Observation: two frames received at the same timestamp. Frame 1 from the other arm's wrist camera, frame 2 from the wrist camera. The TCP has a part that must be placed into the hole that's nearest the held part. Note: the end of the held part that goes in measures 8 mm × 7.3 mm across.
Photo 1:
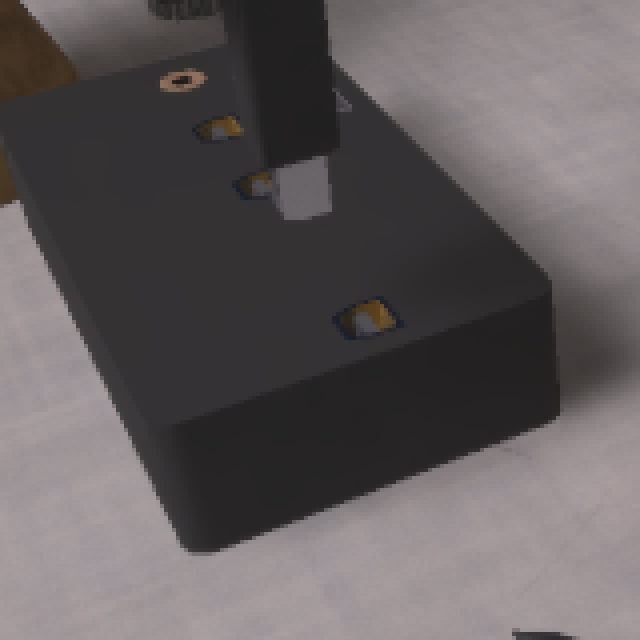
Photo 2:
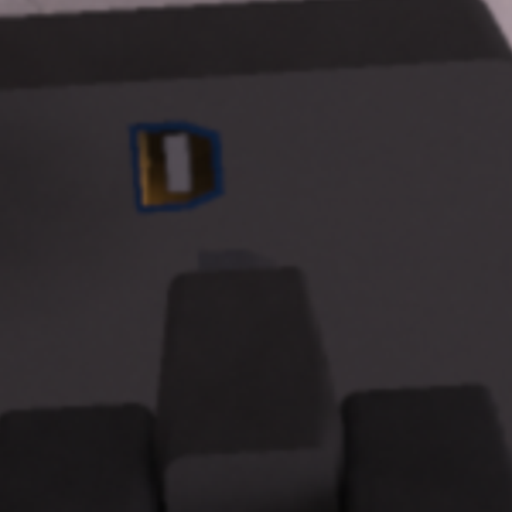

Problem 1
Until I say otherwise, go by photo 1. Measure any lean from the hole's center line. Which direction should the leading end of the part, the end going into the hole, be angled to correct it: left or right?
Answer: right
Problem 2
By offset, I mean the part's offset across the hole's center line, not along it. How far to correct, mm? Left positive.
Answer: -7 mm
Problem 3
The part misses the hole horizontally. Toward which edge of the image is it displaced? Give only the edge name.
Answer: left
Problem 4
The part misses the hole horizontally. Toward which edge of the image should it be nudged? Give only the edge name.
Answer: right
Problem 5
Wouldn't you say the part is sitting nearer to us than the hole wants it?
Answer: No
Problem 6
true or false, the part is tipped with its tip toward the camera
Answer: false
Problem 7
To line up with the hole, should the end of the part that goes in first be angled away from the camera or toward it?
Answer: toward
